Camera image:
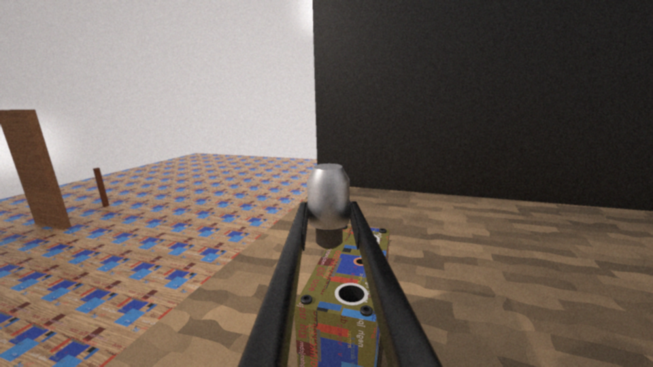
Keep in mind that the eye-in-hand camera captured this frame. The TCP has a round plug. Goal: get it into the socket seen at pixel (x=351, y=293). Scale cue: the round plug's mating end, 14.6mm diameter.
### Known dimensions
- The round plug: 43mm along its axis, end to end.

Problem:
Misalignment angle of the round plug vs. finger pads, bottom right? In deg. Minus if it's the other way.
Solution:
0

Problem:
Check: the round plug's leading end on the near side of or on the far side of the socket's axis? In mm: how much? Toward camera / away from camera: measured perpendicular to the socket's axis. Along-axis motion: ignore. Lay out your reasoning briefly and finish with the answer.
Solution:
Bottom at [329, 244], socket at [351, 293]
Gap along the axis ≈ 34.3 mm
Pushed straight in, it lands at [330, 297]
Its miss has a component of 4.4 px to the near side
Scale that way ≈ 1.16 px/mm
Offset = 4.4 / 1.16 = 3.8 mm
So: 3.8 mm to the near side

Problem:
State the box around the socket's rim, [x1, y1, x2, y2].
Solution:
[338, 285, 364, 302]

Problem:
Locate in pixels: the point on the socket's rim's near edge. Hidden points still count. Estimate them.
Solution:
[351, 302]

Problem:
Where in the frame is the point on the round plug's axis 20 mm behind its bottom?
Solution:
[328, 210]

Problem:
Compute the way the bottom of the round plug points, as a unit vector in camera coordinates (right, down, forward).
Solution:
[0.02, 0.96, 0.29]

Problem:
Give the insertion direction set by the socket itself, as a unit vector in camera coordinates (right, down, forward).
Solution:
[0.02, 0.96, 0.29]

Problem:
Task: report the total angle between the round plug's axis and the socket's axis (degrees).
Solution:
0
